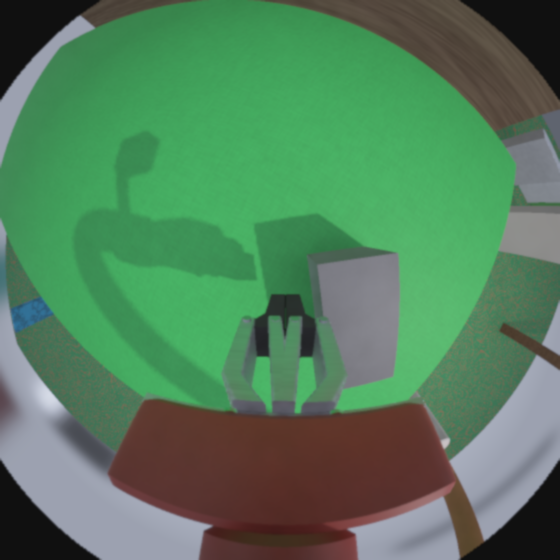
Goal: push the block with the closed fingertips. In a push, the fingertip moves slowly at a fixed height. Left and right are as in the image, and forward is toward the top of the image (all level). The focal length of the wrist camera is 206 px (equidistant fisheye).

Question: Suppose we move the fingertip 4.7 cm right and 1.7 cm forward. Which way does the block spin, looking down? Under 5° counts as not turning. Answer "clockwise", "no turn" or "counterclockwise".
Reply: clockwise

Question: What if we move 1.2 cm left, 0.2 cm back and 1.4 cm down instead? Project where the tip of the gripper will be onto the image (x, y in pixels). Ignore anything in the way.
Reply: (270, 303)

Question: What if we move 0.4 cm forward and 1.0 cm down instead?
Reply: (285, 298)

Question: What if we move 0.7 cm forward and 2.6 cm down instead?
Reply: (285, 288)

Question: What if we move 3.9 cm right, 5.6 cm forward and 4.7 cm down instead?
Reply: (329, 228)

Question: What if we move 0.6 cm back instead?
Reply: (285, 315)

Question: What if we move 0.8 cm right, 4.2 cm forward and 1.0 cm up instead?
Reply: (298, 247)
